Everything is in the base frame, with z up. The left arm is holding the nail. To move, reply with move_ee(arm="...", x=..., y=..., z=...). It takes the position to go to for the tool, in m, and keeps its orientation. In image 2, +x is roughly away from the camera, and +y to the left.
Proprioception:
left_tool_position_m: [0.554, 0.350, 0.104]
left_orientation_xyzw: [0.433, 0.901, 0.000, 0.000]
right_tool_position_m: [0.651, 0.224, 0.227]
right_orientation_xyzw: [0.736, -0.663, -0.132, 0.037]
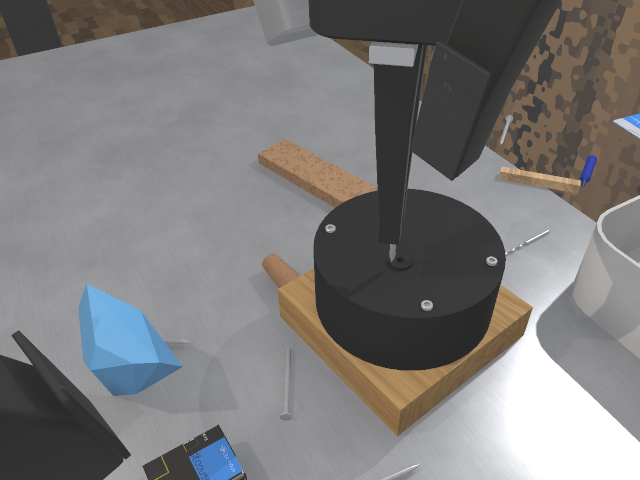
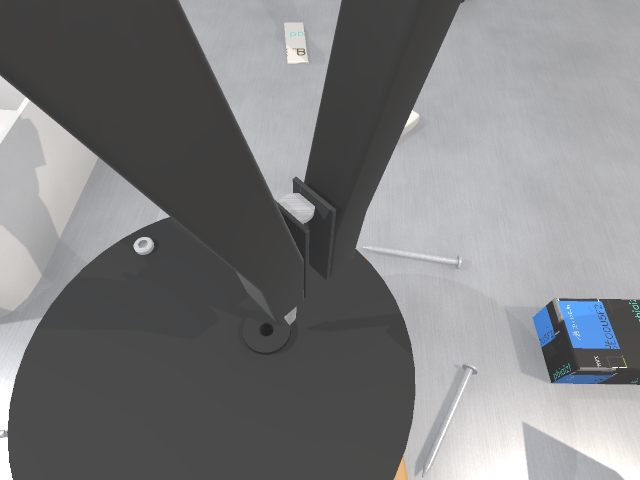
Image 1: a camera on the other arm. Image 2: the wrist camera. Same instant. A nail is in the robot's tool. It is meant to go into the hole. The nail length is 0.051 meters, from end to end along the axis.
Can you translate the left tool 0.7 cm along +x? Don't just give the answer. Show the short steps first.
Now at [0.554, 0.350, 0.104]
Move by [0.007, 0.000, 0.000]
x: 0.554 + 0.007 = 0.561
y: 0.350 + 0.000 = 0.350
z: 0.104 + 0.000 = 0.104
Answer: move_ee(arm="left", x=0.561, y=0.350, z=0.104)
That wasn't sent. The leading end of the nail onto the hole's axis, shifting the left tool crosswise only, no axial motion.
move_ee(arm="left", x=0.554, y=0.357, z=0.104)
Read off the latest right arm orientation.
[0.736, -0.663, -0.132, 0.037]
